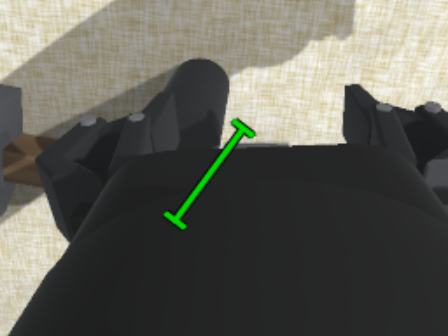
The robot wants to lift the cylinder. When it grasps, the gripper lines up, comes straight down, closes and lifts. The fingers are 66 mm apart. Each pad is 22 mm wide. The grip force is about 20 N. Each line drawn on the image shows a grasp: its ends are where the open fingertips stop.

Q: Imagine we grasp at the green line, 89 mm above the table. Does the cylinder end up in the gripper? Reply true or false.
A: false
